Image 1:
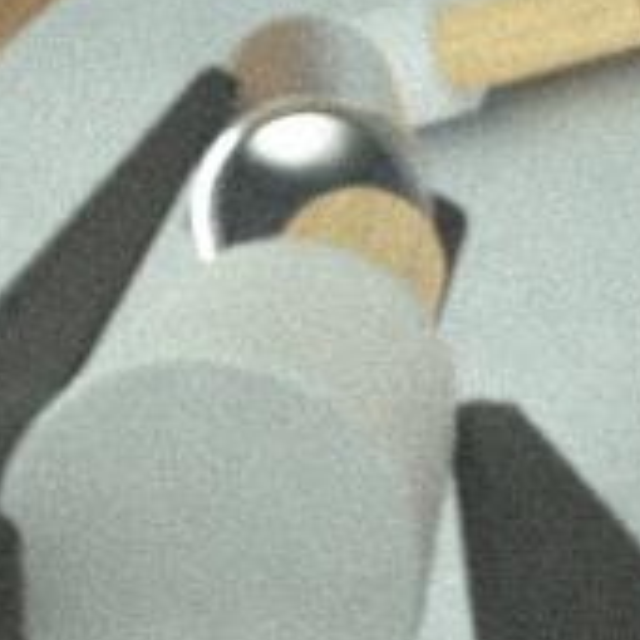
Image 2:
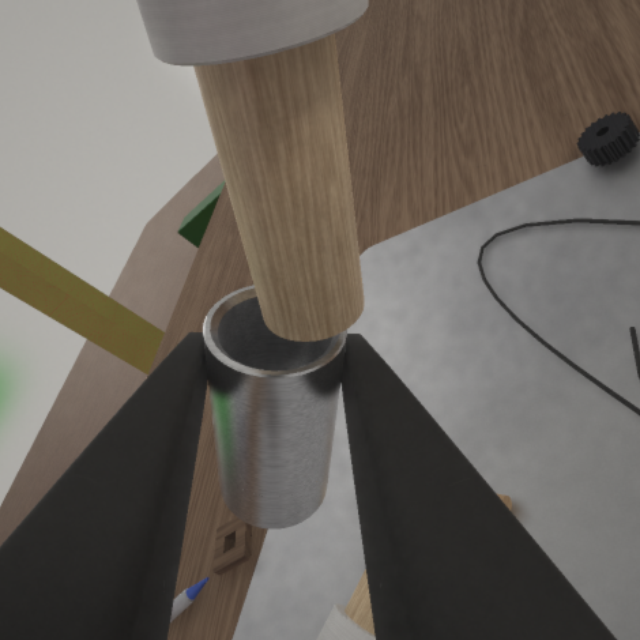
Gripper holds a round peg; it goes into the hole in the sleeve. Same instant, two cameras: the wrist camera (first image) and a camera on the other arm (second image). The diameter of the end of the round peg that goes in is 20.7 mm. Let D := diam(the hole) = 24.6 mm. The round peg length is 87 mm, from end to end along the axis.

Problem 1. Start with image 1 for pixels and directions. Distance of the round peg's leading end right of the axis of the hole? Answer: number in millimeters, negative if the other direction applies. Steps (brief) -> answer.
Leading end at [360, 270], hole at [312, 215]
Gap along the axis ≈ 6.3 mm
Pushed straight in, it lands at [357, 254]
Its miss has a component of 40.0 px right
Scale that way ≈ 7.88 px/mm
Offset = 40.0 / 7.88 = 5.1 mm
Answer: 5.1

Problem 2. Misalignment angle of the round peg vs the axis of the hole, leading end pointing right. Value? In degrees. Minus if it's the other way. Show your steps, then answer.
Leading end at [360, 270]
50 mm back along its center line: [292, 398]
If it were straight, that would be at [388, 451]
The difference has a component of 88.8 px left
At about 10.87 px/mm, that's 88.8 / 10.87 = 8.2 mm
Its tail end leans asin(8.2 / 50) = 9° that way, so its leading end points right
Answer: 9

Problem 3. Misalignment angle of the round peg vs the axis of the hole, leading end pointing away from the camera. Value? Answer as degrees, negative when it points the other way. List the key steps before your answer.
Leading end at [360, 270]
50 mm back along its center line: [292, 398]
If it were straight, that would be at [388, 451]
The difference has a component of 58.8 px towards the camera
At about 9.81 px/mm, that's 58.8 / 9.81 = 6.0 mm
Its tail end leans asin(6.0 / 50) = 7° that way, so its leading end points away from the camera
Answer: 7

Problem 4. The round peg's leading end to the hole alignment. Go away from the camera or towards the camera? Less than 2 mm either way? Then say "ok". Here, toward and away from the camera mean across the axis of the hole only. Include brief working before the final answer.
Image 1: leading end at [360, 270], hole at [312, 215]
Image 2: leading end at [313, 306], hole at [275, 324]
Let g be the gap along the axis, d the offset away from image 1's camera, and s the offset to the right in image 1
s ≈ 5.1 mm
In image 1 it looks 7.3 mm out along the axis: 0.3 g + 0.95 d - 0.04 s = 7.3
In image 2 it looks 3.8 mm out along the axis: 0.76 g - 0.51 d + 0.4 s = 3.8
Solving: g = 6.3 mm, d = 5.9 mm
Answer: Towards
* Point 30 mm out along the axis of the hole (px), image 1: [319, 298]
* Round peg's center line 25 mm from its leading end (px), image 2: [291, 195]
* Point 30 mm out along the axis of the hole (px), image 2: [276, 194]
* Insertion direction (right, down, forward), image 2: [-0.01, 0.76, 0.65]
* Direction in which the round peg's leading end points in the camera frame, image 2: [0.19, 0.74, 0.64]
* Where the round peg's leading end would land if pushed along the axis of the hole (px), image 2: [311, 329]

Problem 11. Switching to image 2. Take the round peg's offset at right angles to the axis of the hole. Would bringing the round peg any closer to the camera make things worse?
Yes

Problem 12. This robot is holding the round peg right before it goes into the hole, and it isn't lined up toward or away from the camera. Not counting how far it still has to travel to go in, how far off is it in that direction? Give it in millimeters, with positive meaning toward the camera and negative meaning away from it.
+1.2 mm
